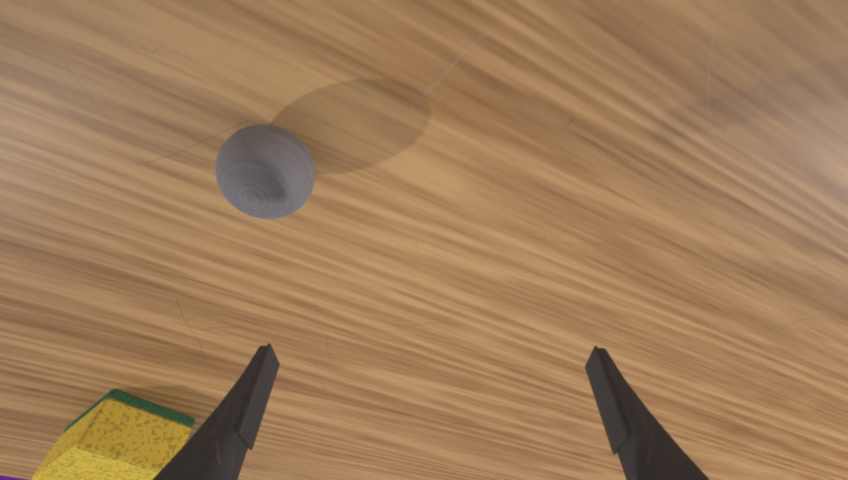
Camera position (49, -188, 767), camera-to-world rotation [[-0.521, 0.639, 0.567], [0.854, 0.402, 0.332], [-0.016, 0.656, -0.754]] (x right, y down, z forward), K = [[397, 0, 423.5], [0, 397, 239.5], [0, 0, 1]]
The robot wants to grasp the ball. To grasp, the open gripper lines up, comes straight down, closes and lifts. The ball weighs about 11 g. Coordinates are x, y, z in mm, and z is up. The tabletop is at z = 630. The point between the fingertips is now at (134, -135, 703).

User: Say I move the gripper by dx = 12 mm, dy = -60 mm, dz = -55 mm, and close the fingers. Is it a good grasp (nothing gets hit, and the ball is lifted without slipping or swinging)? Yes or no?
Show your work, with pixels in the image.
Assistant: Open fingertips: (148, 185) and (397, 185)
Their height above the table: 18 mm
Way in: clear.
The fingers overlap it by 15 mm from their tips.
Width at the pads: 32 mm
Once gripped, the pads press on it about 10° from head-on.
Weight: about 11 g
Center of mass: (267, 172), 4 mm horizontally from the middle of where it's gripped
The pads can hold that.
Answer: Yes
